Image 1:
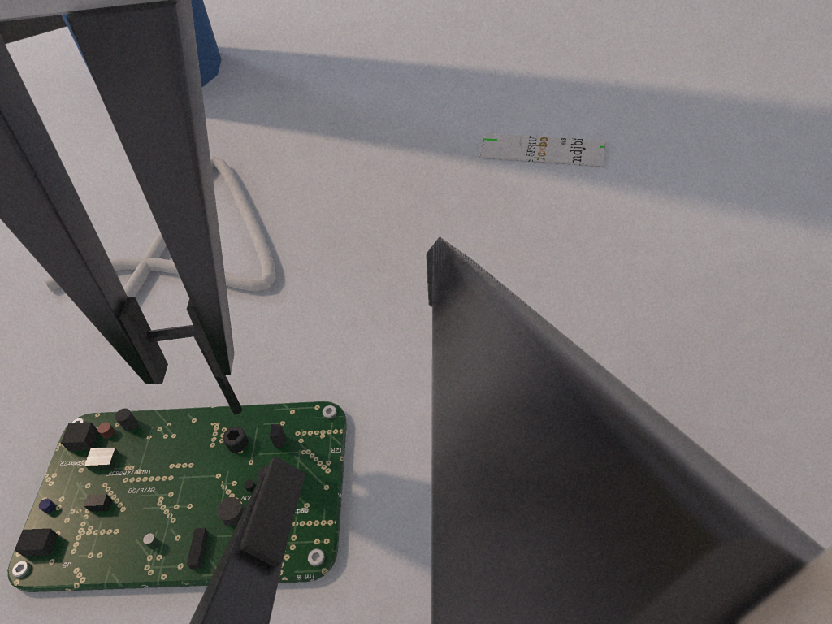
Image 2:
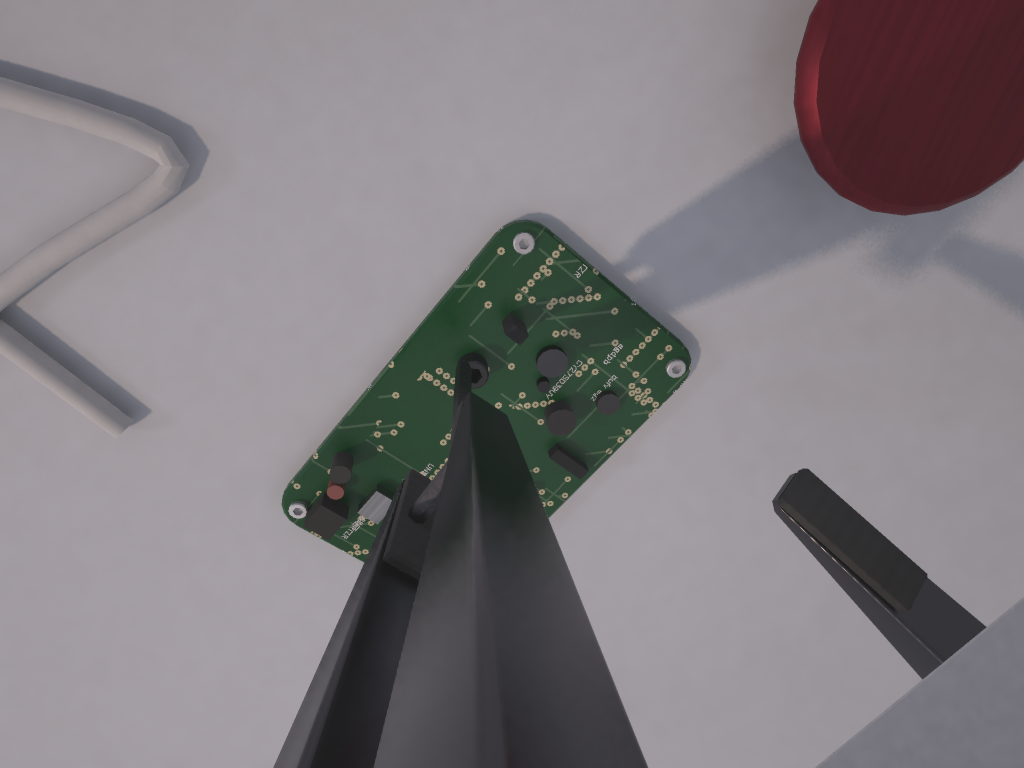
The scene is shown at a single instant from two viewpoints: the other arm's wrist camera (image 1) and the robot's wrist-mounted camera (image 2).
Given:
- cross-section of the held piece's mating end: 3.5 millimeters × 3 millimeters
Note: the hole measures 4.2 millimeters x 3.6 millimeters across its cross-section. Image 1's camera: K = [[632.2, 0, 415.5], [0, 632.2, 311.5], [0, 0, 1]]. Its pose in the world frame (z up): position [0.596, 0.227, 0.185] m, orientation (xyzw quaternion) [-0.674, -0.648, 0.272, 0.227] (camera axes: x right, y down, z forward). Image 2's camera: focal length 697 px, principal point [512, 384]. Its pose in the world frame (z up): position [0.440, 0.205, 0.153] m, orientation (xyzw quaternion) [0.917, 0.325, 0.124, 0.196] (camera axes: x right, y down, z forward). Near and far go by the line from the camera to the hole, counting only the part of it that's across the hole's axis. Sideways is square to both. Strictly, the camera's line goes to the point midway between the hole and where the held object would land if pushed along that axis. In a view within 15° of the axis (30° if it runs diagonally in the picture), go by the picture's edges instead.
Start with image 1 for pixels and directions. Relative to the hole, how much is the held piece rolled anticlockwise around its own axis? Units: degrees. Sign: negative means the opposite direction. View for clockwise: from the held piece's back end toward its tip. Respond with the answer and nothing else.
5

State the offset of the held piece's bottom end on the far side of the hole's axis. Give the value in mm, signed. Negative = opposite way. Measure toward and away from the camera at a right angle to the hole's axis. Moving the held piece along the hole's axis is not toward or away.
2.9

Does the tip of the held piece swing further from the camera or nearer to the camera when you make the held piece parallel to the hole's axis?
further

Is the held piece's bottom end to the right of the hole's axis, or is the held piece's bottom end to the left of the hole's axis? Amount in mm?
right, 4.7 mm

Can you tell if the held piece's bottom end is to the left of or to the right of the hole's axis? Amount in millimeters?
right, 4.7 mm

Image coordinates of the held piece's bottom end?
[237, 410]

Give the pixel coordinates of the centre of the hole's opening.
[233, 435]

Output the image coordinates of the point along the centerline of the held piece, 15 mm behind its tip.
[223, 382]

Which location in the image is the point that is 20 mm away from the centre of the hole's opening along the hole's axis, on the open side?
[214, 401]

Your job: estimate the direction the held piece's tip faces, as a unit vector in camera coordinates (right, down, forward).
[0.10, 0.70, 0.71]

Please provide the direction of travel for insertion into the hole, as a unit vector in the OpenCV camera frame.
[0.07, 0.66, 0.75]

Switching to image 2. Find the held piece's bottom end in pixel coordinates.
[463, 367]

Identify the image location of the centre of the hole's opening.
[473, 375]

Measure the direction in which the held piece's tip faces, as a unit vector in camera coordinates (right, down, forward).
[-0.04, -0.43, 0.90]

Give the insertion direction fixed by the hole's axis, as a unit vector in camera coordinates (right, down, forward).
[-0.10, -0.44, 0.89]

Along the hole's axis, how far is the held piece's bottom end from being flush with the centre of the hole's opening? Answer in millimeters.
6.4 mm

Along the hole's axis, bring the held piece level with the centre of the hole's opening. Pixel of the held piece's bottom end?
[462, 356]

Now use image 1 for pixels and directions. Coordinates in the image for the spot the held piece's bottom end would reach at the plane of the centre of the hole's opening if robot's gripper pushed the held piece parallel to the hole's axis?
[243, 421]
